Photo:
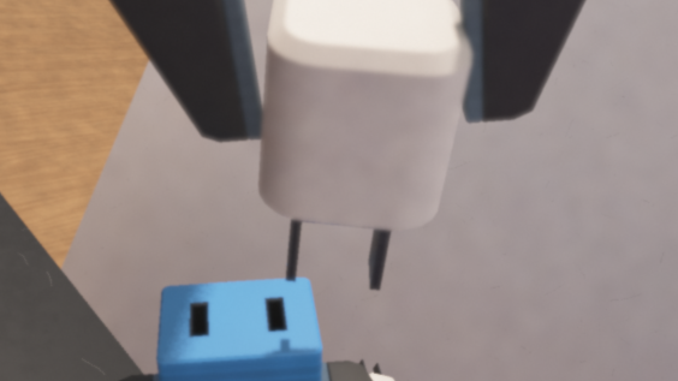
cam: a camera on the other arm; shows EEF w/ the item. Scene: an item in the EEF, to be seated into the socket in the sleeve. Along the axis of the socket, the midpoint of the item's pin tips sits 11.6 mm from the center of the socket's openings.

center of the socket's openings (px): [237, 316]
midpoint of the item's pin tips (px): [332, 272]
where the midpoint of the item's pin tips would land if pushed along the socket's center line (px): [331, 328]
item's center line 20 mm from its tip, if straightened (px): [334, 161]
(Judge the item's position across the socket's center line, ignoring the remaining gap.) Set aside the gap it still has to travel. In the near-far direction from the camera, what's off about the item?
It's too near the camera.
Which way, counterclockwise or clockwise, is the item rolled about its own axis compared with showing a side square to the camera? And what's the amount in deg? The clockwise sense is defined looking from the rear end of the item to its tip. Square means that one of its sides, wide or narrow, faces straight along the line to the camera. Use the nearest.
5° counterclockwise
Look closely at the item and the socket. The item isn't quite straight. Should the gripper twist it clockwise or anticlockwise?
anticlockwise
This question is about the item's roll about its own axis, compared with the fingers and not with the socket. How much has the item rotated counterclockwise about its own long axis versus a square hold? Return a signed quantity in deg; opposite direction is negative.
-1
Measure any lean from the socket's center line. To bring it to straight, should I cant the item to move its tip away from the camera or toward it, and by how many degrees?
Tip toward the camera, 5°
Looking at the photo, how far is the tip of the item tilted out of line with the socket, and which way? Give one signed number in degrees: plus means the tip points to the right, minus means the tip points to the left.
-5°
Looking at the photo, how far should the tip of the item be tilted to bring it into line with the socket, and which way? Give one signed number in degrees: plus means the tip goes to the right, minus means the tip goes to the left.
5°
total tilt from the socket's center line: 7°
